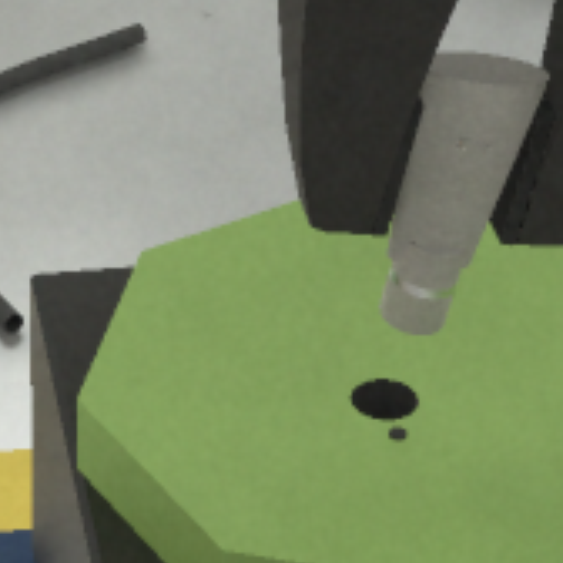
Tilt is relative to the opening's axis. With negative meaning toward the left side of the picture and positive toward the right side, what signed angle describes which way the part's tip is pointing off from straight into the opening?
-10.3°
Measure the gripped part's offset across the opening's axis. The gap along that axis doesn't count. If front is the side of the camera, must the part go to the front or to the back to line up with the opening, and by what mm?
To the back, 3.7 mm.
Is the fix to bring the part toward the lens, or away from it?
Away from the lens, 3.7 mm.
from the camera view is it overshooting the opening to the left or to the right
to the right
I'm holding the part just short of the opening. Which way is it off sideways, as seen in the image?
Right.
